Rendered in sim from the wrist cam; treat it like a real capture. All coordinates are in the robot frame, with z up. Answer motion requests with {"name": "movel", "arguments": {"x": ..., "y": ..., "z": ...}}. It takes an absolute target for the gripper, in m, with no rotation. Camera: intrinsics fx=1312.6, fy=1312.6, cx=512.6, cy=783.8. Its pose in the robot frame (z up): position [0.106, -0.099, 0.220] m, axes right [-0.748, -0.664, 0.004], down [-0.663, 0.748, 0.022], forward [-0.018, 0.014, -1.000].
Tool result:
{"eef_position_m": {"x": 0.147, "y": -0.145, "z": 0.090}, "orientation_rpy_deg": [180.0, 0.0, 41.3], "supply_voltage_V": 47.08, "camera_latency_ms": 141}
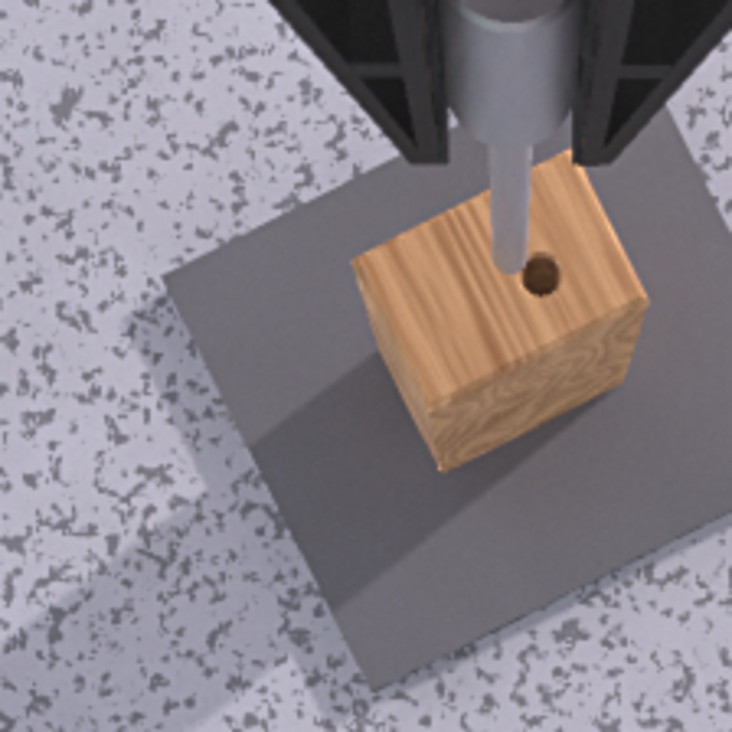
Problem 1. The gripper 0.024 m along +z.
{"name": "movel", "arguments": {"x": 0.147, "y": -0.145, "z": 0.114}}

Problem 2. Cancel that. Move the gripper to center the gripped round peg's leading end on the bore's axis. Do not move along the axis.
{"name": "movel", "arguments": {"x": 0.145, "y": -0.149, "z": 0.090}}
